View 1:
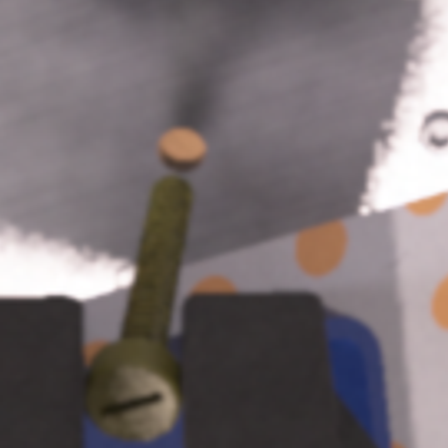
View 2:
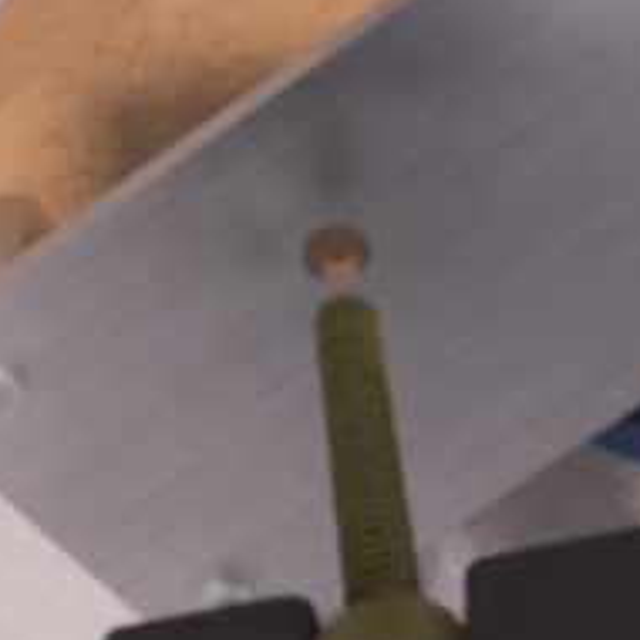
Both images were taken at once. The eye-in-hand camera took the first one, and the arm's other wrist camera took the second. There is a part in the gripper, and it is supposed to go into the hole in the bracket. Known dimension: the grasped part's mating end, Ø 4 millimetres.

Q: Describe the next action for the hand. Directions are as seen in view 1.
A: It's lined up and straight, so guide it straight in.

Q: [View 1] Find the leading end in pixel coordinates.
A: (172, 193)

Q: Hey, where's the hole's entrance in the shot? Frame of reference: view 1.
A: (181, 151)

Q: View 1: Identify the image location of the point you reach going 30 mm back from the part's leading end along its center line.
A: (134, 384)

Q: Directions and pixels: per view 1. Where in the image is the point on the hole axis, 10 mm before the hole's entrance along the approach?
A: (170, 205)

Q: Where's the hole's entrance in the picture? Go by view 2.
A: (336, 253)

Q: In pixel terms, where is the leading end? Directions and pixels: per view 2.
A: (345, 318)

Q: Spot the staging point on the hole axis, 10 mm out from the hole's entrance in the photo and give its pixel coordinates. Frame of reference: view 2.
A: (349, 343)

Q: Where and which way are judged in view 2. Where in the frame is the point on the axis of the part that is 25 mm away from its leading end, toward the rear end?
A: (383, 596)

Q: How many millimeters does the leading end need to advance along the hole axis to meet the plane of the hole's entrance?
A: 7.6 mm

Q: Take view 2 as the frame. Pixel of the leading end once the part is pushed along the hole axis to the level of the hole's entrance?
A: (336, 252)

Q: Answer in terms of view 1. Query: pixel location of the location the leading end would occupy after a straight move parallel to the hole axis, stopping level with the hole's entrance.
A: (181, 152)

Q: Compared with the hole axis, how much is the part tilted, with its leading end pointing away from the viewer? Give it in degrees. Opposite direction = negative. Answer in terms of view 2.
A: 0
